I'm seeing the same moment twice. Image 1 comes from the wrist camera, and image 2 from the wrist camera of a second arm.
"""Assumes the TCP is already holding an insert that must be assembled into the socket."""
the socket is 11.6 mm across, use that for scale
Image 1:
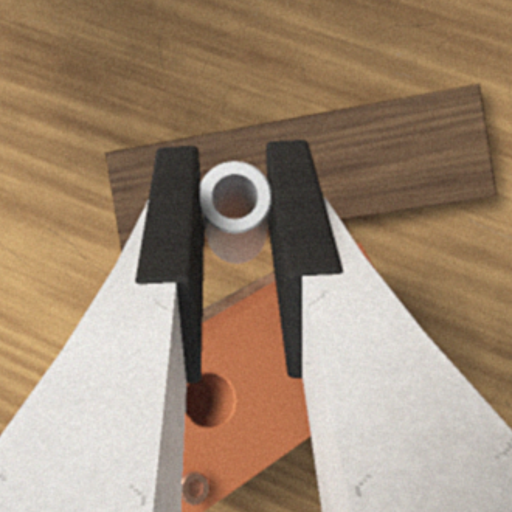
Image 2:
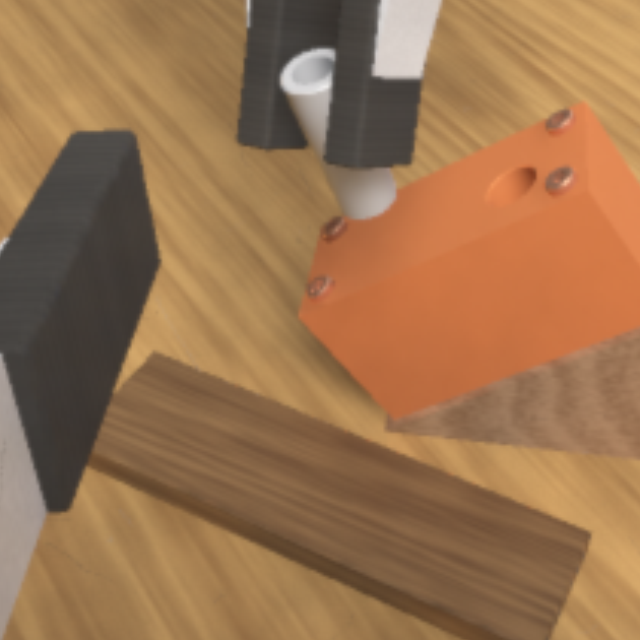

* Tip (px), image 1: x=236, y=234
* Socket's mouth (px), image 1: x=209, y=400
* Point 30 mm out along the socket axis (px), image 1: x=260, y=400
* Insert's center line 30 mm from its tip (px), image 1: x=234, y=197
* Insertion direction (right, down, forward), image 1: [-0.32, 0.25, 0.92]
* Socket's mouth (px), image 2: x=511, y=185
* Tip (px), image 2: x=367, y=196
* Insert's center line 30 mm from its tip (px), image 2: x=313, y=71
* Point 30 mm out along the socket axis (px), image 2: x=433, y=79
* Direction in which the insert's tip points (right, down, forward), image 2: [0.26, 0.67, 0.70]
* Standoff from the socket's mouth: 29 mm
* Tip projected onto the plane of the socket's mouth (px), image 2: x=451, y=299
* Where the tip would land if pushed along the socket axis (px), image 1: x=194, y=261
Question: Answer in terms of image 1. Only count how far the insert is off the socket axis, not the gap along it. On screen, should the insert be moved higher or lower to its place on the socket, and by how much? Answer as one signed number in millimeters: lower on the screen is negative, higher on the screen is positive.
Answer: -31 mm
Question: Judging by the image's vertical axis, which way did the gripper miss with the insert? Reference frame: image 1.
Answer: Up
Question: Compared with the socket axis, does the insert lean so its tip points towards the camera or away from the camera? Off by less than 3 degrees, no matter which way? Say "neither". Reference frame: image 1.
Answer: Away
